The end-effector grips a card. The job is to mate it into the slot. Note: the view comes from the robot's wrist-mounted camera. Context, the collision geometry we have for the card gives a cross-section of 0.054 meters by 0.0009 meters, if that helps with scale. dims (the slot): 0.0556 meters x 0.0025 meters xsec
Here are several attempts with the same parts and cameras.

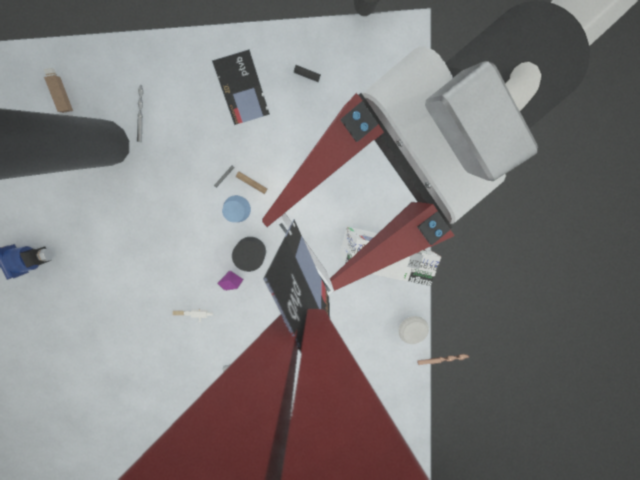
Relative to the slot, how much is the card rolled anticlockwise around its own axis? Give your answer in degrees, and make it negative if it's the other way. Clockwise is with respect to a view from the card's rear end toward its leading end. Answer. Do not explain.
-11

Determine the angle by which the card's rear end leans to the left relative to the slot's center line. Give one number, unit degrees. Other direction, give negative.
7

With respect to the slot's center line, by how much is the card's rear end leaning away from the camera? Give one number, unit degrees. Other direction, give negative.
1

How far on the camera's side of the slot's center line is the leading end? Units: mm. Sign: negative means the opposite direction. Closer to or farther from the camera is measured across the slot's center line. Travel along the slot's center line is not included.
1.7

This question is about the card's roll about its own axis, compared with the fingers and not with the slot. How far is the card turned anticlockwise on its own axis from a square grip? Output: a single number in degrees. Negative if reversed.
22
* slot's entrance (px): (305, 258)
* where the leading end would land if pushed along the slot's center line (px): (311, 255)
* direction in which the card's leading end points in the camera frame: [0.02, -0.27, 0.96]

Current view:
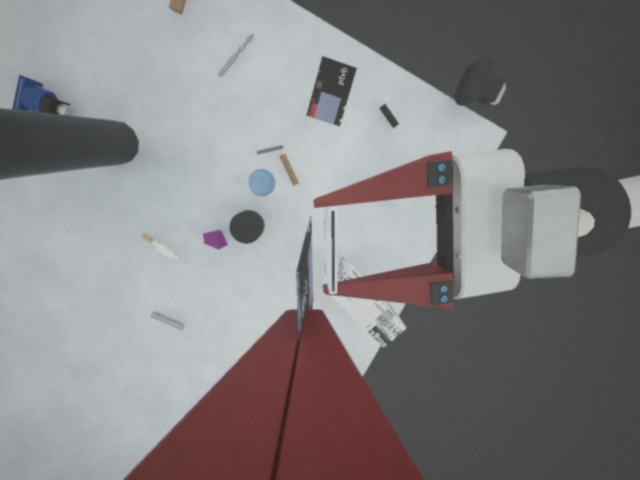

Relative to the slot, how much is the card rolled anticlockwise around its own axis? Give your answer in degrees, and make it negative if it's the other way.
0

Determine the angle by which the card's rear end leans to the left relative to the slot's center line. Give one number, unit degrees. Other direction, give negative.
5

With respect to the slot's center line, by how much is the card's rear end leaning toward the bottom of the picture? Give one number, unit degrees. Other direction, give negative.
5

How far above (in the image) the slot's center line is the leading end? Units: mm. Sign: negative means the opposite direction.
-0.1

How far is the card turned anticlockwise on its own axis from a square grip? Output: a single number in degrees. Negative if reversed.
0
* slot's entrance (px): (333, 252)
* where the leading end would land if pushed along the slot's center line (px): (310, 252)
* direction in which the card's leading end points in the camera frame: [0.02, -0.27, 0.96]

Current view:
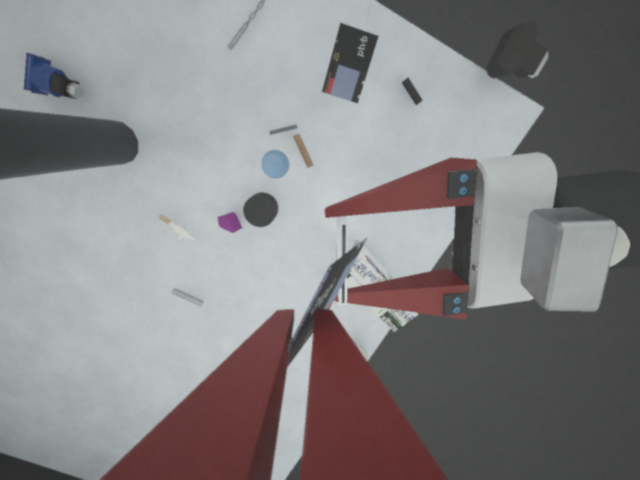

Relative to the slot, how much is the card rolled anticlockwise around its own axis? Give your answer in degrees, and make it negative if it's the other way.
-26

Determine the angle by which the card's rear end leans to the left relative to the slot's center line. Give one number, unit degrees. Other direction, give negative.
14

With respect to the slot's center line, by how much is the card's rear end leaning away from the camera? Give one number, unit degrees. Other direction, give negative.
-15

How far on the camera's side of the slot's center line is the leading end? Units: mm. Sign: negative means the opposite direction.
-0.6

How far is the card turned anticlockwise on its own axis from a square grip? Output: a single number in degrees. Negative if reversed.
-27
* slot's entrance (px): (343, 265)
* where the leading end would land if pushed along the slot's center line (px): (343, 266)
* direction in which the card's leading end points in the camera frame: [0.28, -0.11, 0.95]

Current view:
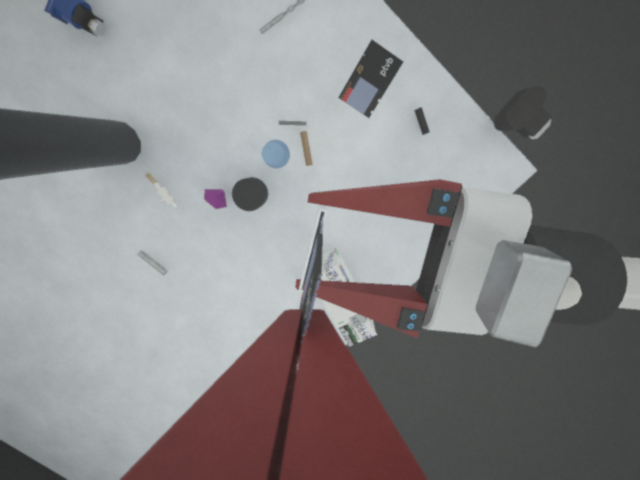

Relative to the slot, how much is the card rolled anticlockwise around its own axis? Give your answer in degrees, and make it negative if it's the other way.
0

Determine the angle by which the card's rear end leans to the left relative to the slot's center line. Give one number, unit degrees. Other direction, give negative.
0

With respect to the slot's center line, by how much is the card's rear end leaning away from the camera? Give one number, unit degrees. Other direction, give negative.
0

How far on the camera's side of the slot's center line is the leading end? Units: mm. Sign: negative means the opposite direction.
0.0

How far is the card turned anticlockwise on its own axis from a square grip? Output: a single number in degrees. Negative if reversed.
-15
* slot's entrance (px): (312, 252)
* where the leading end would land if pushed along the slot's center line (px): (312, 252)
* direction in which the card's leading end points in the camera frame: [0.02, -0.27, 0.96]

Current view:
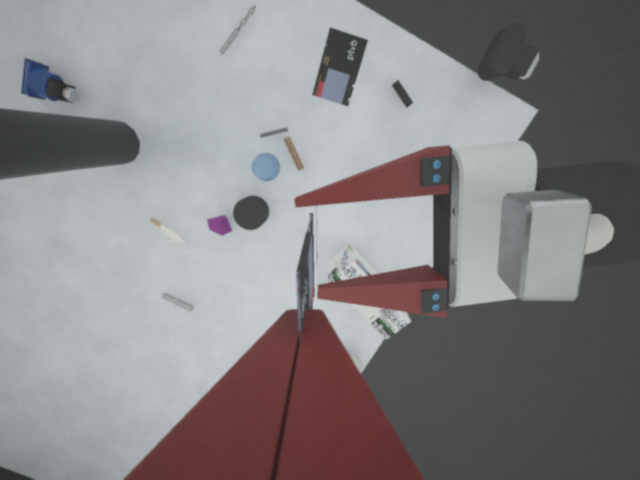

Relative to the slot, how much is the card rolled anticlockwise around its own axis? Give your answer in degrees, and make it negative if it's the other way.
0

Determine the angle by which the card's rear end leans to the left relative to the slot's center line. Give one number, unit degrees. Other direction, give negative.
0

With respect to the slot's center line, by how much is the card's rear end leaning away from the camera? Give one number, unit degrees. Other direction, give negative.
0

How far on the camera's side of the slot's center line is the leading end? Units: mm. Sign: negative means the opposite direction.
0.0

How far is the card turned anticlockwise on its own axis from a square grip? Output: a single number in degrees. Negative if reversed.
0
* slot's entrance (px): (312, 256)
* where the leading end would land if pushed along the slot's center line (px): (312, 256)
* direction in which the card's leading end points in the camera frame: [0.02, -0.27, 0.96]
